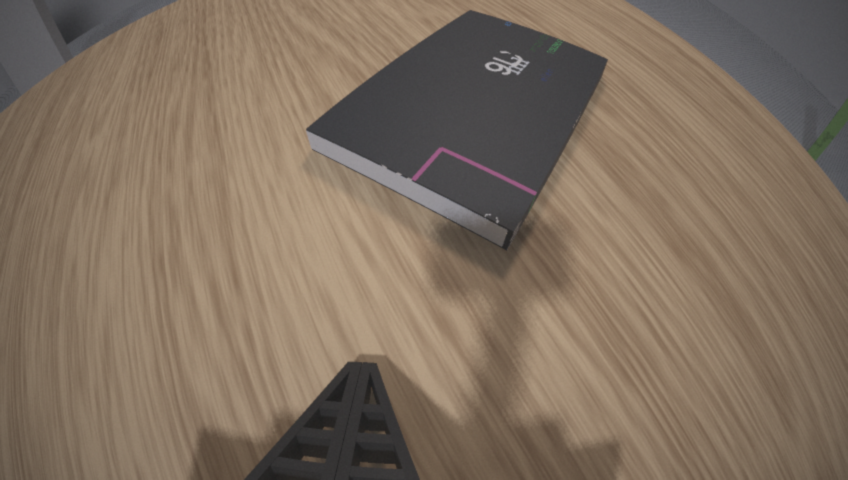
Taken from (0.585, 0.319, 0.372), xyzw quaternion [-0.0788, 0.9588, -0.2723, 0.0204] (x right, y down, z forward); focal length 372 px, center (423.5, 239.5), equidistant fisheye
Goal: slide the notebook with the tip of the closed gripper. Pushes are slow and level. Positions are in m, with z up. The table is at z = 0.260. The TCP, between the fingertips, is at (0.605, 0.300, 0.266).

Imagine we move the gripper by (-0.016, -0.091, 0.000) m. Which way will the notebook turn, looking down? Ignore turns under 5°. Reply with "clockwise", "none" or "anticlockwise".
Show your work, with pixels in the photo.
The push goes from (363, 369) to (455, 149).
In the photo, it goes mostly up.
The center of mass is at (484, 89).
The push's line passes through the center of mass.
Pushing up, through the center of mass, slides it with almost no turn.
Answer: none

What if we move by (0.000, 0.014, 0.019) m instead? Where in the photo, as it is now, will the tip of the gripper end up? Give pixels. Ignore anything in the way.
(339, 408)
